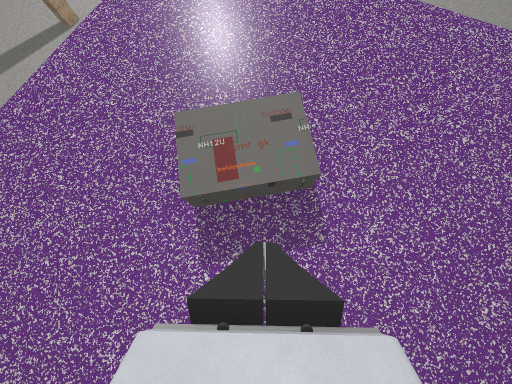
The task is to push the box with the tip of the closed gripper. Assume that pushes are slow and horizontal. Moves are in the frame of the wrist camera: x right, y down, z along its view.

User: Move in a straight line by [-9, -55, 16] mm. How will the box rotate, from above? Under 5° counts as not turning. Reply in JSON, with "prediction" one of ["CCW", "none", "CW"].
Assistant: {"prediction": "none"}
